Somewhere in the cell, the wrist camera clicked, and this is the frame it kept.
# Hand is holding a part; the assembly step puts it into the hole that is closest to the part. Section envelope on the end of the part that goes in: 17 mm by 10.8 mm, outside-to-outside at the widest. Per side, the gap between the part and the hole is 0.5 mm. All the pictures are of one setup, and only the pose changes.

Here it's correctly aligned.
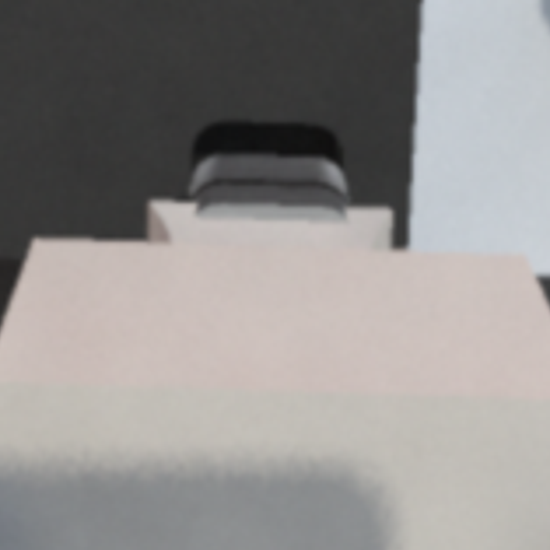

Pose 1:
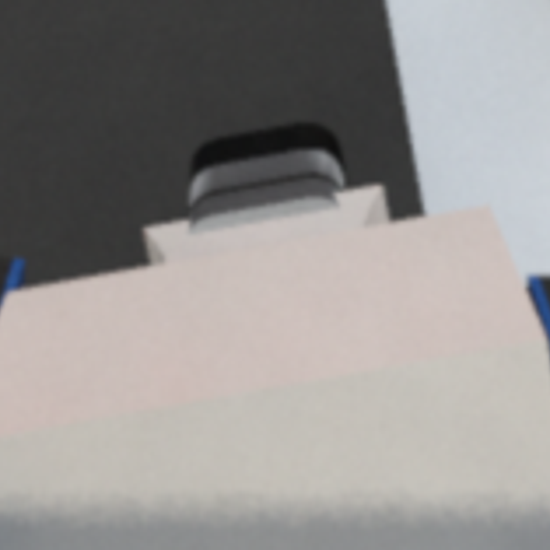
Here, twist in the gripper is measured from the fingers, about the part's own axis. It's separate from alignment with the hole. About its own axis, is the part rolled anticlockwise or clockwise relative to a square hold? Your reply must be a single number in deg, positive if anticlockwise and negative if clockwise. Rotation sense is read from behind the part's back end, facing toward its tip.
13
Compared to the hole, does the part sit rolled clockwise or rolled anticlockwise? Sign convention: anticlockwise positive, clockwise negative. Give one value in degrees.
0
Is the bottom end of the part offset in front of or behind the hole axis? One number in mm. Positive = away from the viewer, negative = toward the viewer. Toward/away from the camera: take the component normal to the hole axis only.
-0.3
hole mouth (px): (268, 177)

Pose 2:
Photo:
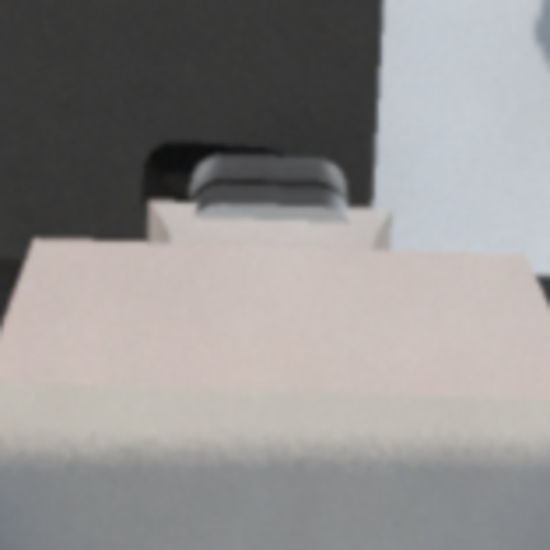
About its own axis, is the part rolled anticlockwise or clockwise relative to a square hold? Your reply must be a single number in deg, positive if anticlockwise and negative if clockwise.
0
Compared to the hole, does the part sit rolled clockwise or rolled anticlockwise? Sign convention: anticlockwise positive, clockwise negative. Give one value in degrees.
0
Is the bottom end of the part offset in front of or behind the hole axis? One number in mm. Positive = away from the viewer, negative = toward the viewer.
-3.7
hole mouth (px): (218, 192)

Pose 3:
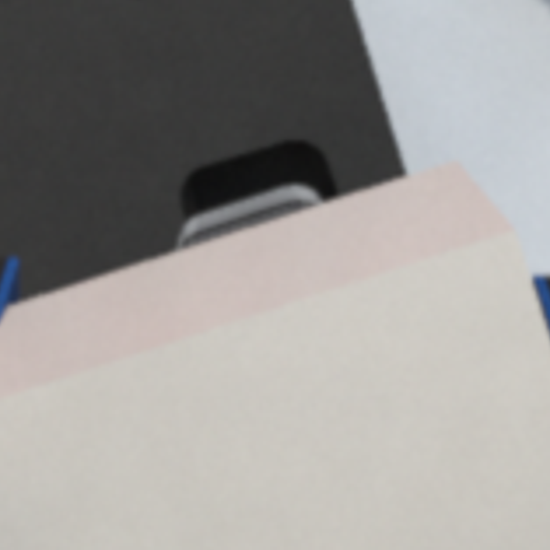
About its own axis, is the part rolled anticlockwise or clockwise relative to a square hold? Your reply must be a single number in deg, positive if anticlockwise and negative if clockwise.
20
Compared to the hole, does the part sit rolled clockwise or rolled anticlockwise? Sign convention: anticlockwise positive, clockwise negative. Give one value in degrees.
0
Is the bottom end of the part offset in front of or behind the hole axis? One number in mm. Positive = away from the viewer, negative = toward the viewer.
2.7
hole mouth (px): (259, 199)

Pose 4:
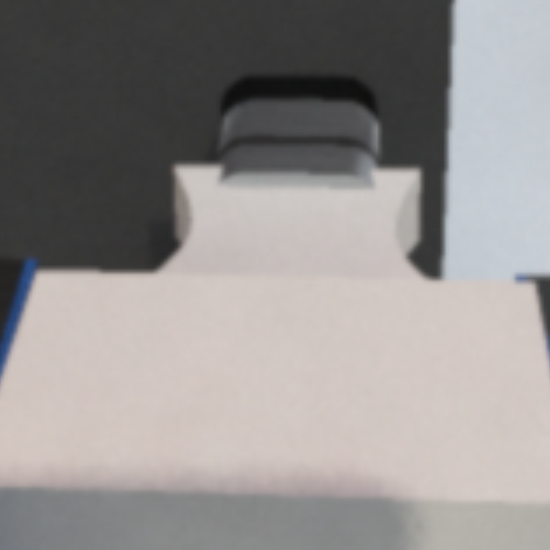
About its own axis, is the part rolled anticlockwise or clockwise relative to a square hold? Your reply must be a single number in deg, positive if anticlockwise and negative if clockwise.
3
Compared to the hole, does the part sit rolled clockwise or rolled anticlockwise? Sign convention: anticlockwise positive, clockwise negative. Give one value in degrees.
2
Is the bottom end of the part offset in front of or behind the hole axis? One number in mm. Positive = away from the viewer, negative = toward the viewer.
-0.2
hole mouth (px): (298, 124)

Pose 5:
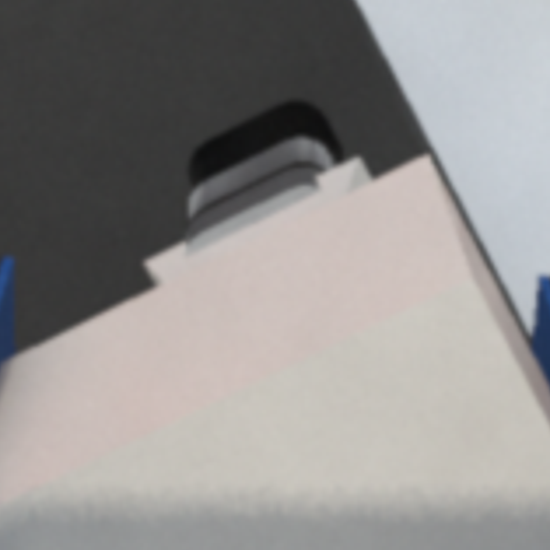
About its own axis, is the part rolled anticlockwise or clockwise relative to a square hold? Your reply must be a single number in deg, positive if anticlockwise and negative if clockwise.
29
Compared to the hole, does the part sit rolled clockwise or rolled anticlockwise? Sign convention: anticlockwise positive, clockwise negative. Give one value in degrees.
0
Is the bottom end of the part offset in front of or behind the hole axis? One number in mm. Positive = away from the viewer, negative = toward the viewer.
0.4
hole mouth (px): (265, 164)

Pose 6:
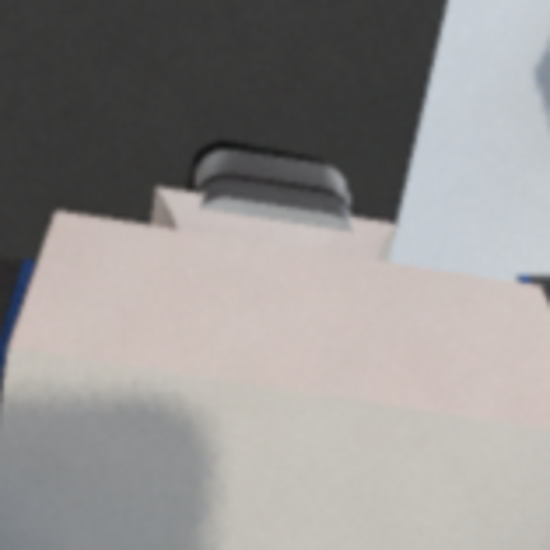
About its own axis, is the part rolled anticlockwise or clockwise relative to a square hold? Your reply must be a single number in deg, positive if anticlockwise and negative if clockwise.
-7
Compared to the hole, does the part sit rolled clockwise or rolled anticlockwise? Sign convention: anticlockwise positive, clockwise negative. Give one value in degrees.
2
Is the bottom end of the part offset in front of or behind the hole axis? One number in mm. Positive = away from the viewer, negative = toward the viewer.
-4.9
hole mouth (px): (260, 193)
